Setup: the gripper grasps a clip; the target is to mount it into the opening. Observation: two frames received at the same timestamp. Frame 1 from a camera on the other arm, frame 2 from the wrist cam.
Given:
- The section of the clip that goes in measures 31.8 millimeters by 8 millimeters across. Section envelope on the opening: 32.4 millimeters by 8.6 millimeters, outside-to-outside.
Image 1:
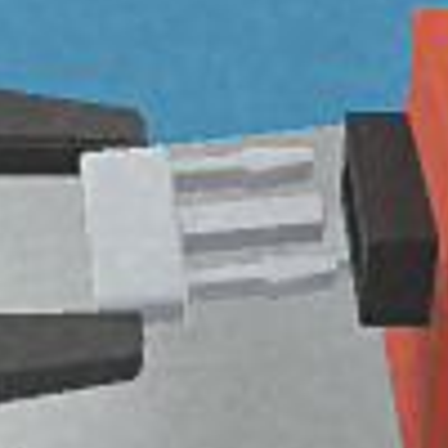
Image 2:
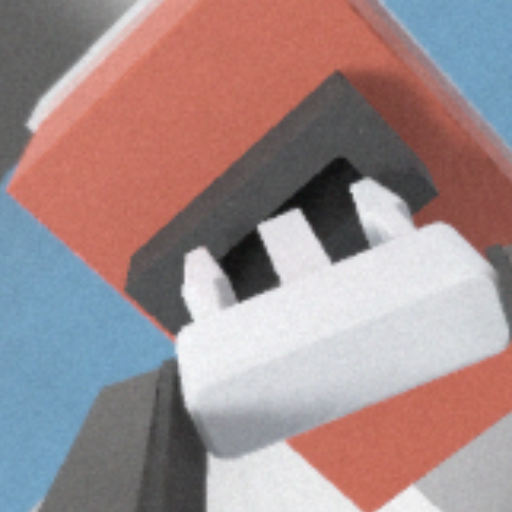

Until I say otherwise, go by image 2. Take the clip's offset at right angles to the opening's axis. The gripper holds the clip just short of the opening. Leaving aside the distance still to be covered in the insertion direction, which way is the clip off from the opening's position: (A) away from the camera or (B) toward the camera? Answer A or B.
B
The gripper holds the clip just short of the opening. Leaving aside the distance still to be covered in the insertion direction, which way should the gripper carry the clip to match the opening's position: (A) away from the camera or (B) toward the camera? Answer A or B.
A
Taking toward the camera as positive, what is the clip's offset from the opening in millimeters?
3.1 mm
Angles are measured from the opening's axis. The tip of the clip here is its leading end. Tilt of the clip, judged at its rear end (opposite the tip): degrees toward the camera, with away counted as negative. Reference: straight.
4°
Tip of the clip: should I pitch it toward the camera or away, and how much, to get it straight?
Toward, 4°
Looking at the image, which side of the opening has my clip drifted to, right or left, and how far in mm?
Right, 1.3 mm
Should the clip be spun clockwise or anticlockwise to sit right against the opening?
anticlockwise
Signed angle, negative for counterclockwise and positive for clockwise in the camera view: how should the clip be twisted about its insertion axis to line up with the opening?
-22°
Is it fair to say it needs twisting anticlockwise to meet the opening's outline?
Yes
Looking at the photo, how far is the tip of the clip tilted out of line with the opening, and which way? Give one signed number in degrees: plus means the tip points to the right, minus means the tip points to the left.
-6°
